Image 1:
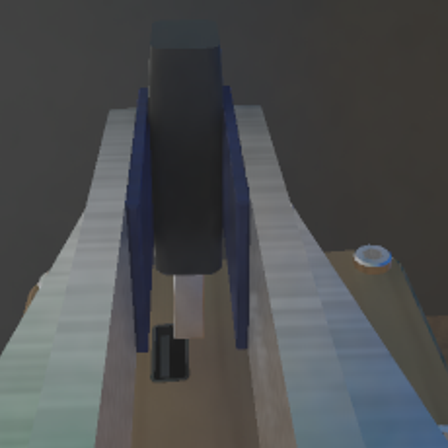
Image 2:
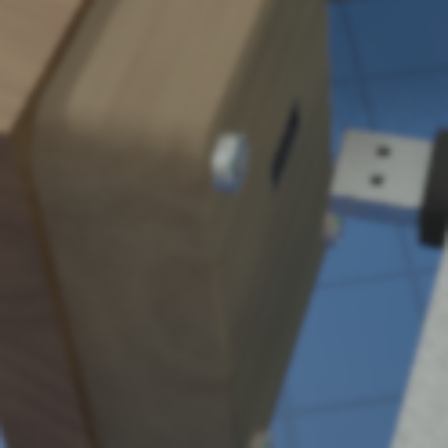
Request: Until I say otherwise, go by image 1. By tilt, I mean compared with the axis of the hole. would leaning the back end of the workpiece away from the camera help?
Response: no

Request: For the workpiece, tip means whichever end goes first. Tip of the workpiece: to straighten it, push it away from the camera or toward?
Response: Away

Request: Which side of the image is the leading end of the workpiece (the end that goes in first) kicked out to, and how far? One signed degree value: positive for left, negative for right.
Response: 4°

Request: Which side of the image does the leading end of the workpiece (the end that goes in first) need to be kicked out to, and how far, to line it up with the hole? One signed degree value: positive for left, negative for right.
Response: -4°

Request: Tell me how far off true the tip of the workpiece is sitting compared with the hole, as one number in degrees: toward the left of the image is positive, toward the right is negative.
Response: 4°

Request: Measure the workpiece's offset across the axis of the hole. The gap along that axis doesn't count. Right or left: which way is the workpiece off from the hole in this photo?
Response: It's off to the right.

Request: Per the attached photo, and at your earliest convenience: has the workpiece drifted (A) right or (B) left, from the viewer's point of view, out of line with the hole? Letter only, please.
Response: A
